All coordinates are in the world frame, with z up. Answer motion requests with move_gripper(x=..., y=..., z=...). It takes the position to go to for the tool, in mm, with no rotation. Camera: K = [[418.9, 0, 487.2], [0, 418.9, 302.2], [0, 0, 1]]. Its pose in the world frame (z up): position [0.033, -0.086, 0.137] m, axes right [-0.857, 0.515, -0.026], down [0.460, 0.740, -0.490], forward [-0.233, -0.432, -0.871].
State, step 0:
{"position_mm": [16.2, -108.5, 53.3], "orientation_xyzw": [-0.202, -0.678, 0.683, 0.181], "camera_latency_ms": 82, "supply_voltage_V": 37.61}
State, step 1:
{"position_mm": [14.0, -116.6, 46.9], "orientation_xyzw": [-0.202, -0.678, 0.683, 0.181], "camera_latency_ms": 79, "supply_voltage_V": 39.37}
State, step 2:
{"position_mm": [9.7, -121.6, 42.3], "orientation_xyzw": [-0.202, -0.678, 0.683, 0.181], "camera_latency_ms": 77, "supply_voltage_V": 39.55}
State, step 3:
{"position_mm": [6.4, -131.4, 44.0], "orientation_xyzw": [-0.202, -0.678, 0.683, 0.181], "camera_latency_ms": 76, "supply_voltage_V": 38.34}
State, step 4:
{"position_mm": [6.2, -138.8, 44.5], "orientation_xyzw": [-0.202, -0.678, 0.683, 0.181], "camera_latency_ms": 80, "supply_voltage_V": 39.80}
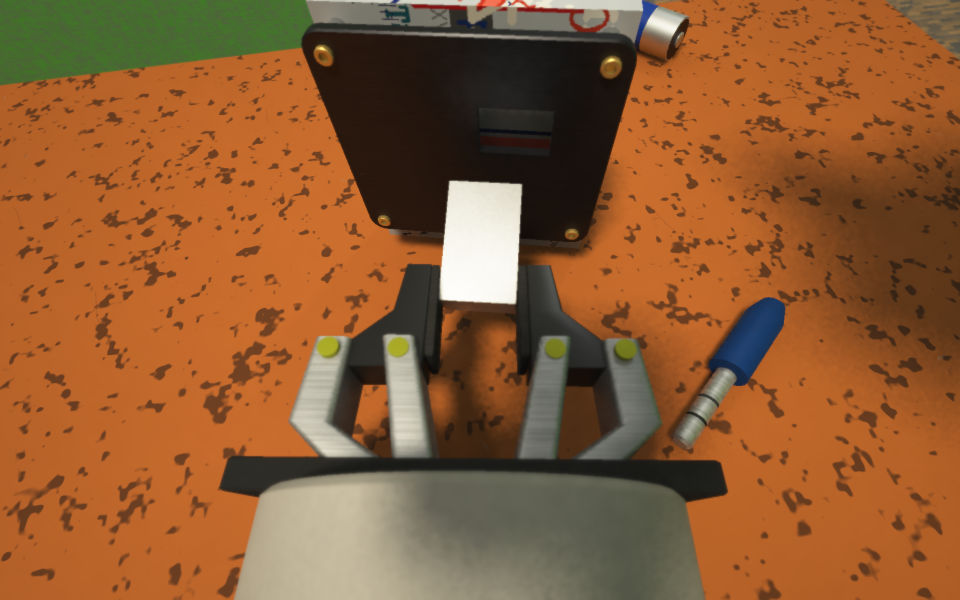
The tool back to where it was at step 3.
move_gripper(x=6.4, y=-131.4, z=44.0)
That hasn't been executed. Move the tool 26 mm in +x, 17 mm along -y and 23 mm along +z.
move_gripper(x=32.2, y=-155.8, z=67.5)
